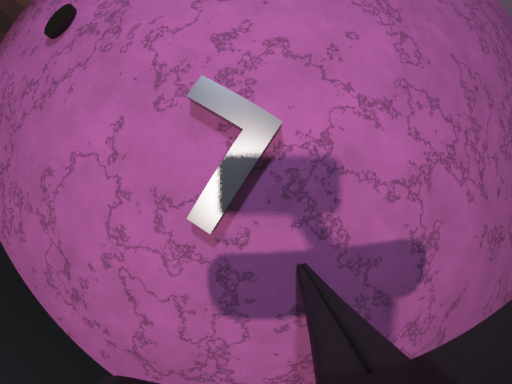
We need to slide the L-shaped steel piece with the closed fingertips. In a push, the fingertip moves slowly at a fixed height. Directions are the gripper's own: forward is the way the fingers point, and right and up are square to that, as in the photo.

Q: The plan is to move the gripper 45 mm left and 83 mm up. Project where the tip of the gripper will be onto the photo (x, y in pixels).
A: (237, 159)

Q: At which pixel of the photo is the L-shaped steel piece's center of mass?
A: (230, 145)

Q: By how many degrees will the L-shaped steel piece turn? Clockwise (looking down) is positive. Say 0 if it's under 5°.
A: 0
